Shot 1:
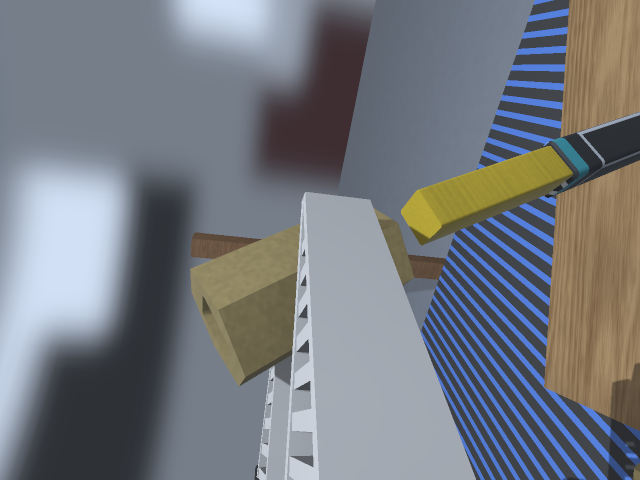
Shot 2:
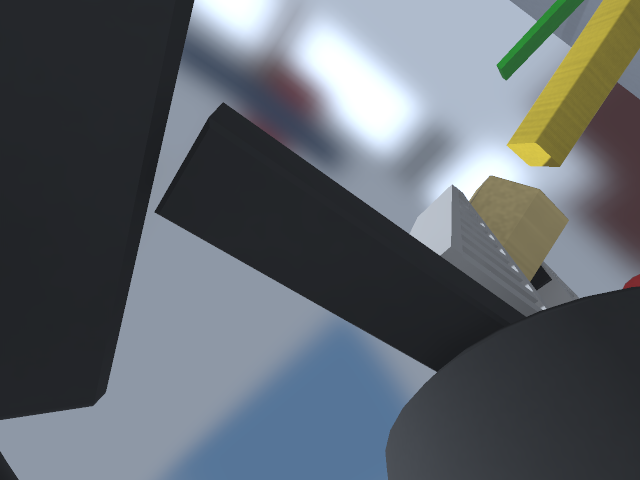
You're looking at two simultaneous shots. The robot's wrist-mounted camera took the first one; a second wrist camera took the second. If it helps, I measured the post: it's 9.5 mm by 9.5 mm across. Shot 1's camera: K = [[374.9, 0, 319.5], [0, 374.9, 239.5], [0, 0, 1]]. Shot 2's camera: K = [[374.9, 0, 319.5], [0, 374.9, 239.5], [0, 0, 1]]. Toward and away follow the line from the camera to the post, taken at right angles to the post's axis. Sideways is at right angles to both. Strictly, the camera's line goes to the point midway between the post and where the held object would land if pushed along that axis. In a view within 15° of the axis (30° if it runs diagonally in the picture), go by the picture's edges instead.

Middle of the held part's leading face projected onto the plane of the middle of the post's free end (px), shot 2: (546, 162)
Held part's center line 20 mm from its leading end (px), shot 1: (295, 289)
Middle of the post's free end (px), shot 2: (532, 155)
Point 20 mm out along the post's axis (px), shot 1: (340, 248)
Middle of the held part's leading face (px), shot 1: (375, 248)
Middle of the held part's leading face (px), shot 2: (519, 203)
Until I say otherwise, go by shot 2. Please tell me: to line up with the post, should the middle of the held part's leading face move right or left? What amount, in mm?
3.5 mm left
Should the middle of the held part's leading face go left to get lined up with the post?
Yes
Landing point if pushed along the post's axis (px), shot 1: (418, 232)
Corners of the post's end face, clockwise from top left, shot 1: (418, 188), (442, 226), (421, 246), (399, 211)
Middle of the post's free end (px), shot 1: (419, 218)
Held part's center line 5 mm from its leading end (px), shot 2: (508, 220)
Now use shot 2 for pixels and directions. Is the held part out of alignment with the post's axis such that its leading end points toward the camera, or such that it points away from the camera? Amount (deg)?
7.0 degrees away
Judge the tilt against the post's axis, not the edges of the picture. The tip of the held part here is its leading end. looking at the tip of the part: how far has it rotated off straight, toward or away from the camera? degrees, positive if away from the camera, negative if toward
+7.0°
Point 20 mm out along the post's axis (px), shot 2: (485, 225)
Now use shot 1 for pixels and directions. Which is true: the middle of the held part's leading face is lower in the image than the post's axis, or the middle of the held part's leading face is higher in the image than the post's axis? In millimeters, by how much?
2.6 mm lower
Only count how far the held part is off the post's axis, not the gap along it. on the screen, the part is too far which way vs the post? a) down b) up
a
